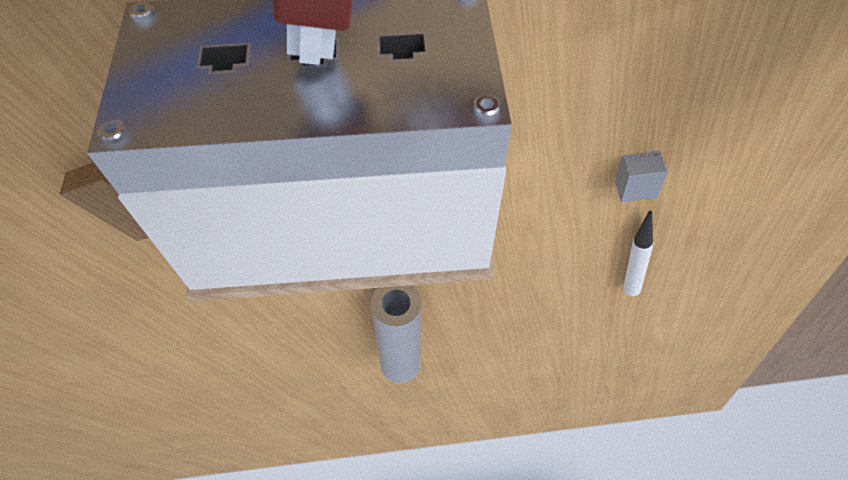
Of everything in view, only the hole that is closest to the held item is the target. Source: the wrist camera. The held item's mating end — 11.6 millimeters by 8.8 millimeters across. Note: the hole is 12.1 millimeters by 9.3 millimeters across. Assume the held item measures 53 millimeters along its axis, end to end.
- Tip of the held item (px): [310, 46]
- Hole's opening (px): [313, 49]
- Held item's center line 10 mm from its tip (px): [311, 20]
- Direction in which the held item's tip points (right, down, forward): [-0.20, 0.36, 0.91]
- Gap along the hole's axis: 4.1 mm
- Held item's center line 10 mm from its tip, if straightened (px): [303, 14]
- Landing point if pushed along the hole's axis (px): [313, 58]
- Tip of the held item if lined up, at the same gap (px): [310, 37]
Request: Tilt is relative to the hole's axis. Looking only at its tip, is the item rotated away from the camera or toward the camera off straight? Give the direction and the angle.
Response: Away from the camera, 12°
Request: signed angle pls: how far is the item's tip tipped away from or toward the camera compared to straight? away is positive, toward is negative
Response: +12°
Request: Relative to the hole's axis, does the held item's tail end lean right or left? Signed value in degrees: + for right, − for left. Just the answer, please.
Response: 10
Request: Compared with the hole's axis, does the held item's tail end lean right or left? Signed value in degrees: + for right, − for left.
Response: 10
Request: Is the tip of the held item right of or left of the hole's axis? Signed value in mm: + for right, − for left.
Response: -0.6
